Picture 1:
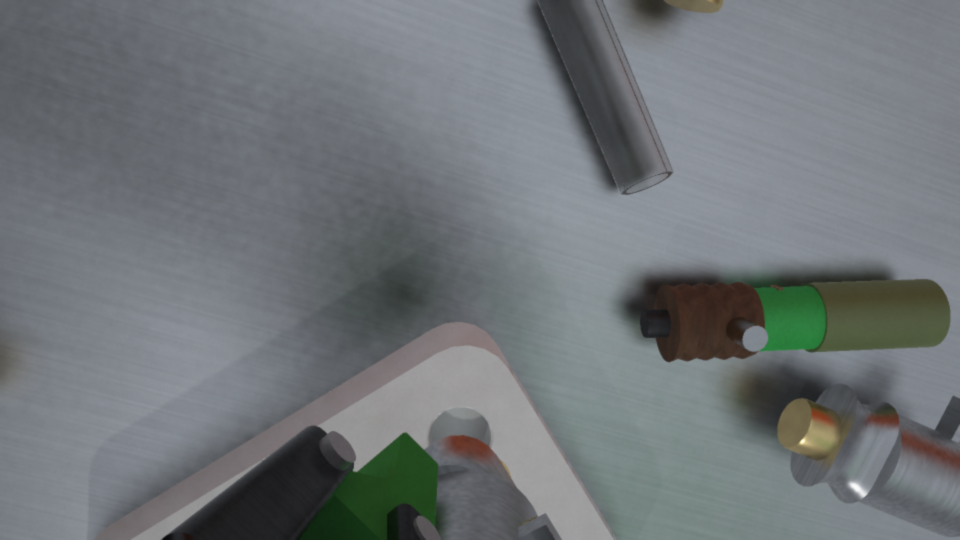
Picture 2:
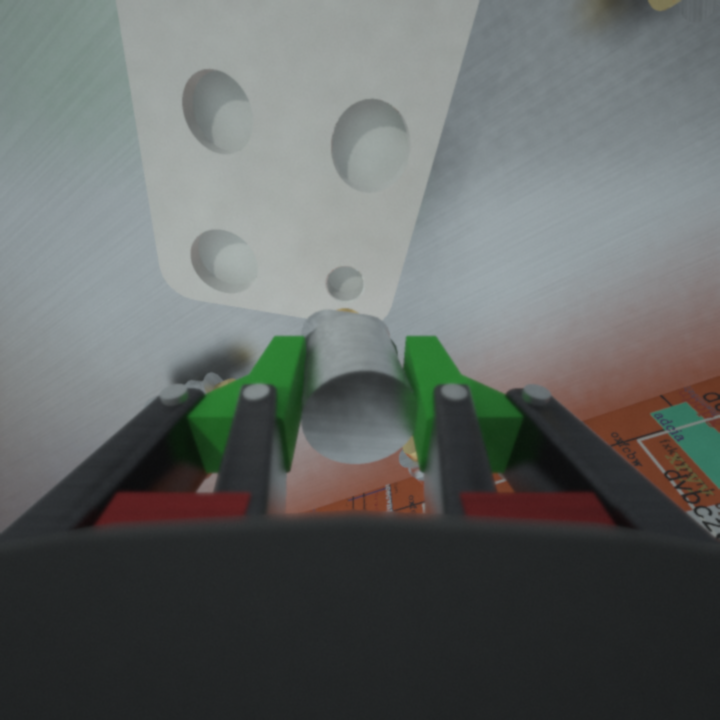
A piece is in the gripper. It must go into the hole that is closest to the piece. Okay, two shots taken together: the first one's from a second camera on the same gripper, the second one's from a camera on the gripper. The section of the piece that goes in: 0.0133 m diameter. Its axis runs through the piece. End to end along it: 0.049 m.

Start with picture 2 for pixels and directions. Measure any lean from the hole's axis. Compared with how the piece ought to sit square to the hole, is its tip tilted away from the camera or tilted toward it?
Away from the camera
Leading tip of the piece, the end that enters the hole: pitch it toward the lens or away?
Toward the lens
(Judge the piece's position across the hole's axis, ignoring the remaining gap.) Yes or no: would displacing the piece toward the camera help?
Yes
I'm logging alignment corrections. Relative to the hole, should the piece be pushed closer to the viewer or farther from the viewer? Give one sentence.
It should be pushed closer to the viewer.
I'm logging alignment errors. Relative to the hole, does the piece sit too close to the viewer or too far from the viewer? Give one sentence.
It sits too far from the viewer.
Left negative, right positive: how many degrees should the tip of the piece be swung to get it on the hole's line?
5°
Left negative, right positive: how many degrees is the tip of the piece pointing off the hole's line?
-5°
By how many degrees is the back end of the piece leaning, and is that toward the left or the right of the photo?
5°, toward the right.
